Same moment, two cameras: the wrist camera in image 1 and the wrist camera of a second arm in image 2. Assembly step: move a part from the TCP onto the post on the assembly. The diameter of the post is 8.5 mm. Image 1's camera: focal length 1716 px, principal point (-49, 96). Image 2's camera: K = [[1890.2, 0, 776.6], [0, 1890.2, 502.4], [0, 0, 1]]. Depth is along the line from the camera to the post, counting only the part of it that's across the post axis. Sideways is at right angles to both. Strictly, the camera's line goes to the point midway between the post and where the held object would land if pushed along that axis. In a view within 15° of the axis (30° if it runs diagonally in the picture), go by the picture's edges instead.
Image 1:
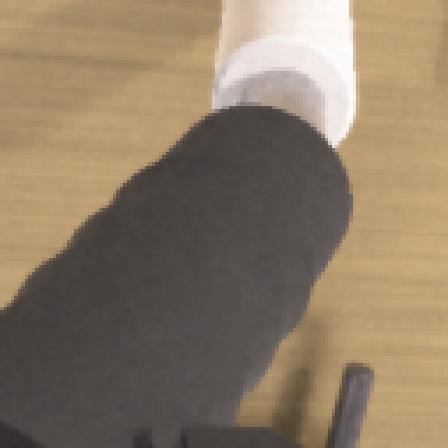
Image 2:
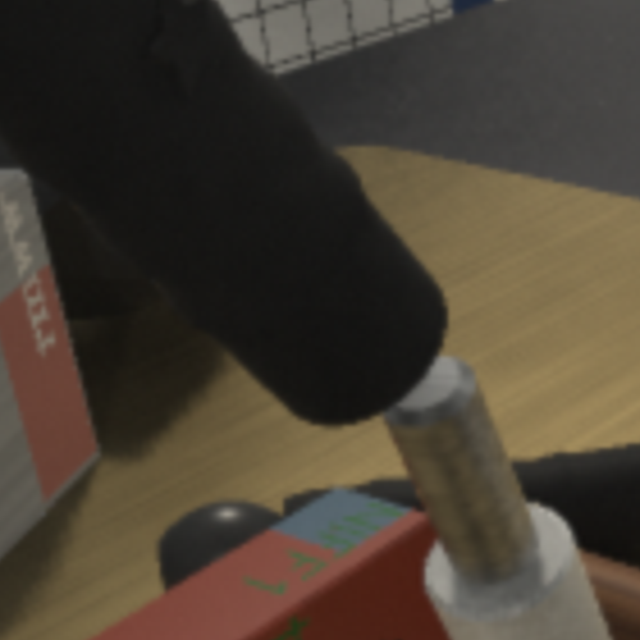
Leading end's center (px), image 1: (259, 192)
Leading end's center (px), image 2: (360, 343)
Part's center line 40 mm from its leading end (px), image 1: (83, 406)
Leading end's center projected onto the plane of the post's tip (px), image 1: (260, 167)
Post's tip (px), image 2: (423, 382)
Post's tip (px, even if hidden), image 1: (279, 200)
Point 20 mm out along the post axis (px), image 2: (343, 195)
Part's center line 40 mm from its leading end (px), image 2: (53, 11)
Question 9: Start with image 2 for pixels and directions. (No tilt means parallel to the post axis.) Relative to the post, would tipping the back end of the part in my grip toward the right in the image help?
Yes
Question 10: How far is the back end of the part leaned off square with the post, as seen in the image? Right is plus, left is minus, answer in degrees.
-13°
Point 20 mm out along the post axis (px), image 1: (275, 310)
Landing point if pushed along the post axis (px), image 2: (381, 389)
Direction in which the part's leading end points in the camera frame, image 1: [0.44, -0.30, 0.85]
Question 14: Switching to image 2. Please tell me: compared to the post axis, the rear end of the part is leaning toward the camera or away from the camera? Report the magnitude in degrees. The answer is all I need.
Toward, 8°
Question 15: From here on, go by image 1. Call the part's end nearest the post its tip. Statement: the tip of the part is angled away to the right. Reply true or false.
true
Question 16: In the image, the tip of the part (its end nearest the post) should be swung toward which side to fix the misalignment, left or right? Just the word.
left
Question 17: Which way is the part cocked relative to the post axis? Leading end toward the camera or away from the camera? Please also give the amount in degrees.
Away, 3°
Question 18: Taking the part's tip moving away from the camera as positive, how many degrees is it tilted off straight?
3°
